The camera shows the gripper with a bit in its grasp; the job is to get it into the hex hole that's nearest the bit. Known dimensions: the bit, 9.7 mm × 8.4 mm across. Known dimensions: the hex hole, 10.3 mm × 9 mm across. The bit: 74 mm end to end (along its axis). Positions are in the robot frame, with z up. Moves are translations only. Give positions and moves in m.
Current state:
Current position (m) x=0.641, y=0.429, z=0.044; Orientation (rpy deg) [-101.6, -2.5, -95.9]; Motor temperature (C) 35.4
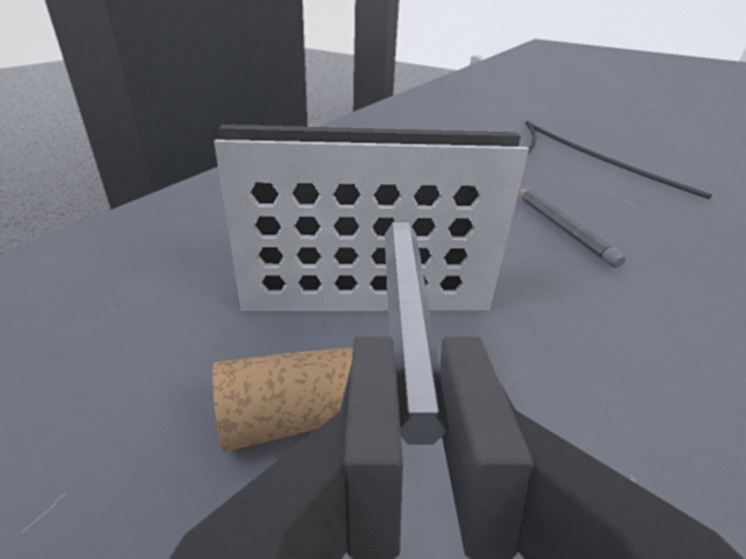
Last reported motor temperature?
35.4 C

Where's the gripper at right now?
x=0.641, y=0.429, z=0.044
